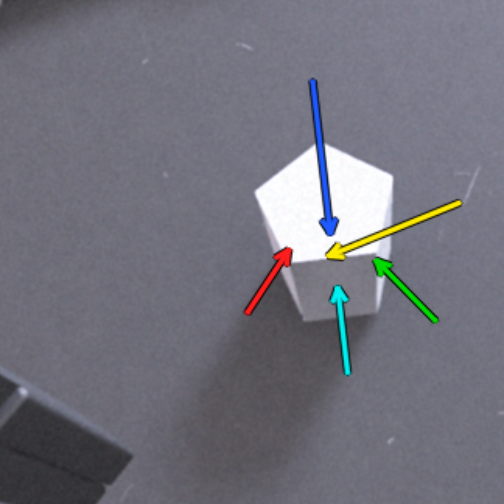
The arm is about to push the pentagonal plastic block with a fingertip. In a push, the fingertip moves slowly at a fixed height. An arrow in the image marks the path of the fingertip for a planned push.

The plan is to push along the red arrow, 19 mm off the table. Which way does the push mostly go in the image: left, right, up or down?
up

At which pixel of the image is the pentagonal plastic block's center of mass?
(331, 241)

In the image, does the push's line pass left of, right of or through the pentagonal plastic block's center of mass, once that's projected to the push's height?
Left of it

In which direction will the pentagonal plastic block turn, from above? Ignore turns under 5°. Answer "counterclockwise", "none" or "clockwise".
clockwise
